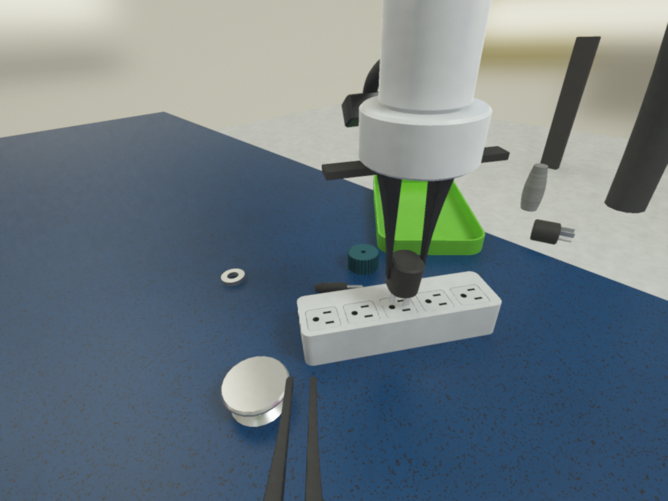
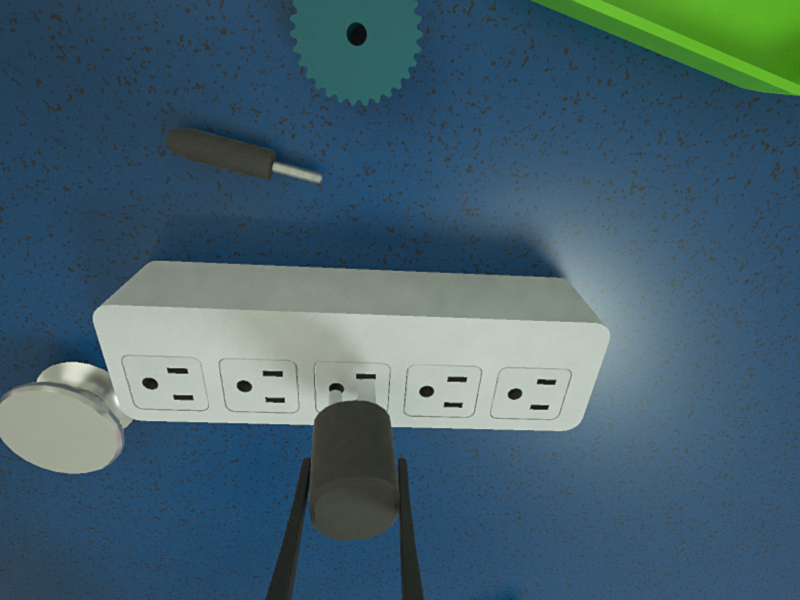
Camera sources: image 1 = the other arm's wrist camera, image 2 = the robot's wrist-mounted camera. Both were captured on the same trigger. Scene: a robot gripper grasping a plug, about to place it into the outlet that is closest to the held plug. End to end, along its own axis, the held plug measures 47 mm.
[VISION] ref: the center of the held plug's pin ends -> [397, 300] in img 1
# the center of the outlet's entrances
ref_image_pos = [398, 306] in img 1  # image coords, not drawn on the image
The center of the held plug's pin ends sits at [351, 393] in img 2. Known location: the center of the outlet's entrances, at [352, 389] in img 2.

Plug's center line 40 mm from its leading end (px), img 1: [406, 266]
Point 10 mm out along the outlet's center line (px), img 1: [399, 297]
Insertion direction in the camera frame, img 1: [0.03, 0.84, 0.54]
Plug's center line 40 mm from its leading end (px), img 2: [354, 492]
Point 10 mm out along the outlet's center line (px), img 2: [350, 407]
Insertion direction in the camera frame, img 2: [-0.03, -0.48, 0.88]
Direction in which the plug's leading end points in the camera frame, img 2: [-0.11, -0.56, 0.82]
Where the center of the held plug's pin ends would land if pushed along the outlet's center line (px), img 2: [352, 384]
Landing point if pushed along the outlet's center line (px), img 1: [397, 304]
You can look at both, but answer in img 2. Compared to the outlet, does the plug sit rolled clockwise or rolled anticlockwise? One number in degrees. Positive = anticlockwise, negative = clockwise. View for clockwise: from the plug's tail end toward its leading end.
1
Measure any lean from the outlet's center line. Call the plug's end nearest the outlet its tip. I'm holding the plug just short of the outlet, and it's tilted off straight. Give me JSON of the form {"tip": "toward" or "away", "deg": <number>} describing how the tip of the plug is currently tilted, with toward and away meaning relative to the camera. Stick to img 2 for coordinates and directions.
{"tip": "toward", "deg": 5}
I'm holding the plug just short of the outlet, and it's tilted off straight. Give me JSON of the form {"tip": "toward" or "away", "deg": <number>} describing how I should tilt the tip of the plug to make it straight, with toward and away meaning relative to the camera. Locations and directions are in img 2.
{"tip": "away", "deg": 5}
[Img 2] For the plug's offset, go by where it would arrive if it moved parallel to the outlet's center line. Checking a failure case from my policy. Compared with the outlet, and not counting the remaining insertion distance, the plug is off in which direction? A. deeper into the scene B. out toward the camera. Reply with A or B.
B
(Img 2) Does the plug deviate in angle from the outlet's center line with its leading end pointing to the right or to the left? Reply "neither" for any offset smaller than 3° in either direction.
Left
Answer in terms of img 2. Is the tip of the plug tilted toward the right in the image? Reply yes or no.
no
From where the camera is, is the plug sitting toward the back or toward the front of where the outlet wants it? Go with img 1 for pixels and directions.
back
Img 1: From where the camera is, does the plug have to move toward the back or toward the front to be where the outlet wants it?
front
